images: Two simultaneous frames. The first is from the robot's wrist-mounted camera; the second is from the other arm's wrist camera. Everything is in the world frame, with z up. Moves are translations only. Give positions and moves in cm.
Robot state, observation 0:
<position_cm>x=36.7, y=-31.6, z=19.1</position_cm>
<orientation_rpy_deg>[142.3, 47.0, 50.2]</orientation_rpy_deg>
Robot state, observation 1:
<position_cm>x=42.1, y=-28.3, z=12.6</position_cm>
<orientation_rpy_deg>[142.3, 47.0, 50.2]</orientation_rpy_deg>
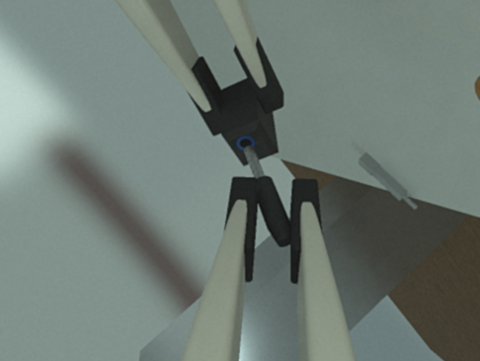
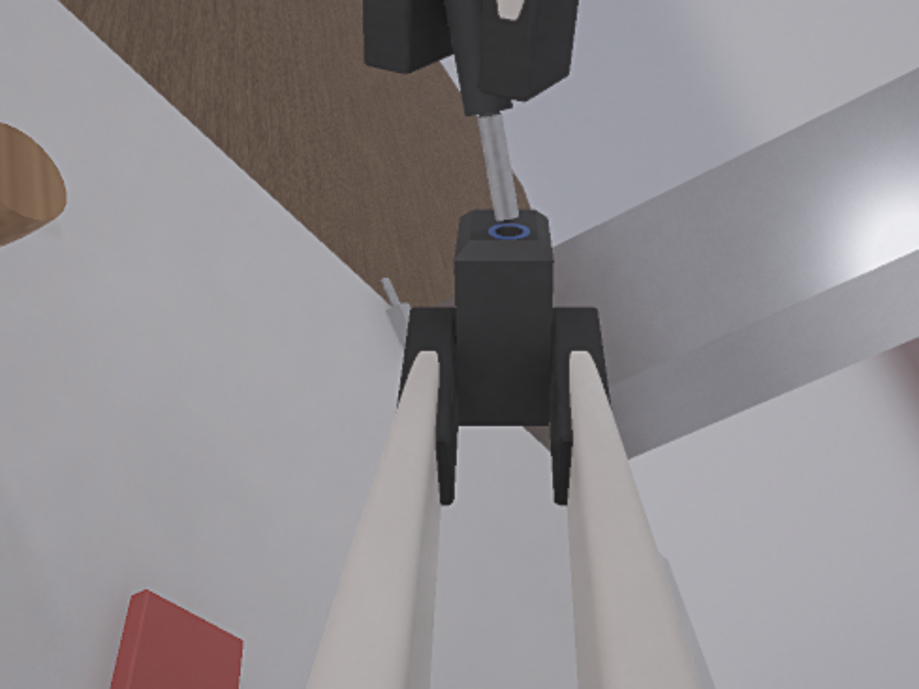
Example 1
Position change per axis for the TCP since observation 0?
x=5.4, y=3.3, z=-6.5
